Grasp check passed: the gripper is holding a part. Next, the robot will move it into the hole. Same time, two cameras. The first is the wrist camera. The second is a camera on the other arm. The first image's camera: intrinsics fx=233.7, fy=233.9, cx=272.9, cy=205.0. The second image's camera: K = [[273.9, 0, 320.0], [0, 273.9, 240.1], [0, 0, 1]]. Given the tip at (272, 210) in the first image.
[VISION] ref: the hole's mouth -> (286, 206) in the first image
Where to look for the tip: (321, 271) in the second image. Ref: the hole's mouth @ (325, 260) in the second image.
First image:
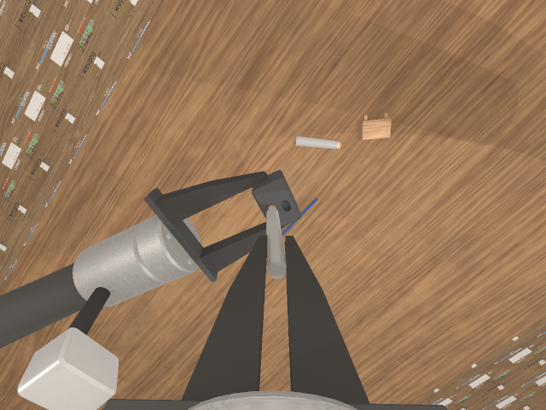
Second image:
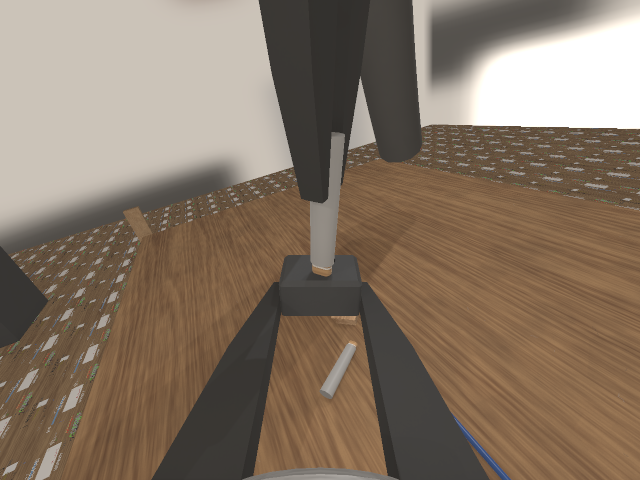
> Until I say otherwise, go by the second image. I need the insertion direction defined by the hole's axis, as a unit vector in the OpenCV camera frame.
[0.00, 0.88, 0.48]
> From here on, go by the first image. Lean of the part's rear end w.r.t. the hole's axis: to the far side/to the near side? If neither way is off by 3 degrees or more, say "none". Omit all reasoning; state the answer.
none
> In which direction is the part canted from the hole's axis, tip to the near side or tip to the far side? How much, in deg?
Near side, 2 degrees
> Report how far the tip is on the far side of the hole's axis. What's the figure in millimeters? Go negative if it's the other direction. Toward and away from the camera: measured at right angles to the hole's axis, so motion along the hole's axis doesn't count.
1.3
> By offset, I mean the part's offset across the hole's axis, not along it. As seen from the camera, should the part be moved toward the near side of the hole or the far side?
near
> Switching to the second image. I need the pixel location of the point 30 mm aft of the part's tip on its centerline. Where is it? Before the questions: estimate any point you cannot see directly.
(323, 224)
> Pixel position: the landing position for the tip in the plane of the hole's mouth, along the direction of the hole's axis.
(321, 272)
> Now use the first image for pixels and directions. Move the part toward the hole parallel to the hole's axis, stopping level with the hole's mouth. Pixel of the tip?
(272, 209)
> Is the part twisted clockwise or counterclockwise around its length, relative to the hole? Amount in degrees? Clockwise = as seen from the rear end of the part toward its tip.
Clockwise, 25 degrees
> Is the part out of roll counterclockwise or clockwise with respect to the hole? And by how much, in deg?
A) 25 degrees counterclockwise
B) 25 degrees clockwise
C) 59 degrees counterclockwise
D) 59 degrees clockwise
B
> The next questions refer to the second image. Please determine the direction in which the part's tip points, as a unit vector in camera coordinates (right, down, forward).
[-0.03, 0.86, 0.51]
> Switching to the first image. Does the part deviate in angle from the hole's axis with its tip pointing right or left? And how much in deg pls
Right, 1 degree
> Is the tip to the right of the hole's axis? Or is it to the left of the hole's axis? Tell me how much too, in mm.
Left, 13.0 mm
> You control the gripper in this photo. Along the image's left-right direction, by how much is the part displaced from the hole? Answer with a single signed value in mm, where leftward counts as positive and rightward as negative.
+13.0 mm
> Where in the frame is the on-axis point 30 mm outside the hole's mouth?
(290, 223)
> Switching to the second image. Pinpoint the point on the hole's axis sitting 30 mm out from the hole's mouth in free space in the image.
(325, 214)
